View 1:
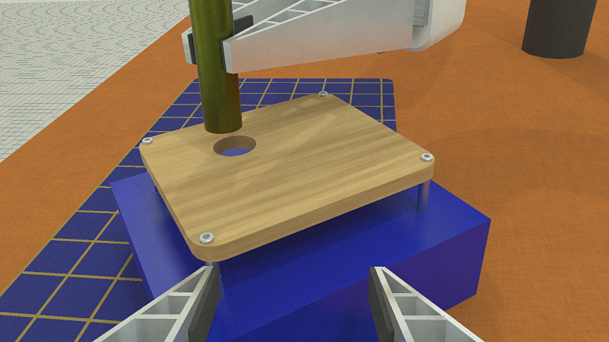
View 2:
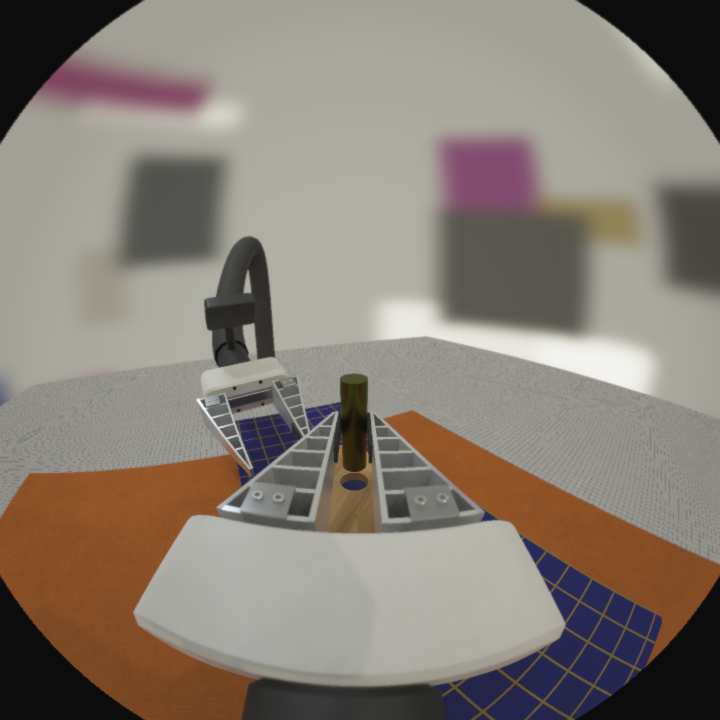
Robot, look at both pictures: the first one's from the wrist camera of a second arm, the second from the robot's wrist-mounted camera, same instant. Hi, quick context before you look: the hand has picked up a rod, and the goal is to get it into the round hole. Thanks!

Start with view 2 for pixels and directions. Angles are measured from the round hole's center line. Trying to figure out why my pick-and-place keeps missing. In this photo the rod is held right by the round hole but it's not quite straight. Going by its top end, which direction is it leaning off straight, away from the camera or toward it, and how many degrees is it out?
Toward the camera, 3°
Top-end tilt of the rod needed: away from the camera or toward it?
The top end needs tilting 3° away from the camera.
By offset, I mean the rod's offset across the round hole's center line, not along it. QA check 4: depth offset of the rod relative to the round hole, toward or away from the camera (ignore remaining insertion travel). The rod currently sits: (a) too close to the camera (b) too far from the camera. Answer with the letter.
b
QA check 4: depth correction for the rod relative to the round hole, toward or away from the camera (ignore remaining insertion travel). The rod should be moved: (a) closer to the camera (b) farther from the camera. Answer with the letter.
a
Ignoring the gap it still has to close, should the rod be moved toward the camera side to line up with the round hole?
Yes
